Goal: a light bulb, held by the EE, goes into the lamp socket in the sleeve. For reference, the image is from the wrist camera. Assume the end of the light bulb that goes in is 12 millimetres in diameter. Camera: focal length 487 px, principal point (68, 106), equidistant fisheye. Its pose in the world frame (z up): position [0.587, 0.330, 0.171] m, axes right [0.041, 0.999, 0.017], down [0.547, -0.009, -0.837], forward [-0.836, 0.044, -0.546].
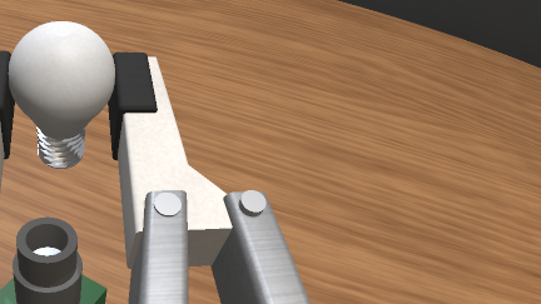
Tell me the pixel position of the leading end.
(61, 151)
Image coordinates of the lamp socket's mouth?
(46, 239)
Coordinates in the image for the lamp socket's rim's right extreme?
(68, 239)
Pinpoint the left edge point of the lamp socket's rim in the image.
(25, 239)
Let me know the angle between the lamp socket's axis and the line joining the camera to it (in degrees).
41 degrees
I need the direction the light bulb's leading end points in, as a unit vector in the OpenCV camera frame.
[-0.02, 0.71, 0.71]
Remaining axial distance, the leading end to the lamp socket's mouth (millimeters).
40 mm
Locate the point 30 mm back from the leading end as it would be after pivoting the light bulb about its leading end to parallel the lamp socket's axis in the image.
(62, 45)
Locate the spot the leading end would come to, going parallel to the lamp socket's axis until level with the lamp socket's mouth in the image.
(60, 252)
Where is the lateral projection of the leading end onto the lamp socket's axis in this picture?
(45, 138)
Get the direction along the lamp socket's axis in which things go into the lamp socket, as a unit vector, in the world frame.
[0.00, 0.00, -1.00]
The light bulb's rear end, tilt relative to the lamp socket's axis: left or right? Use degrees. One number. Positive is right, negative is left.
0
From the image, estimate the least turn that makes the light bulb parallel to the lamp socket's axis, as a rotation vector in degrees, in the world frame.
[0, -12, 0]
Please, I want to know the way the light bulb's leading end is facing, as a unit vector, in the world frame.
[-0.21, 0.01, -0.98]
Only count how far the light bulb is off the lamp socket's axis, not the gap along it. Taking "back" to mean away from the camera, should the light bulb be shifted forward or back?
back
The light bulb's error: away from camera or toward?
Toward the camera.
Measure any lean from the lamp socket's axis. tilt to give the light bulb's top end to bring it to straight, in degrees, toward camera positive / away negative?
-12°
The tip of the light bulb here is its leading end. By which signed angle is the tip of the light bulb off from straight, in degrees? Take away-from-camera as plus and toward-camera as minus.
+12°
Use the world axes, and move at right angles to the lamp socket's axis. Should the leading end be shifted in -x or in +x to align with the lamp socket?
-x
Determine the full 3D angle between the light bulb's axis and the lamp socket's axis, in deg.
12 degrees
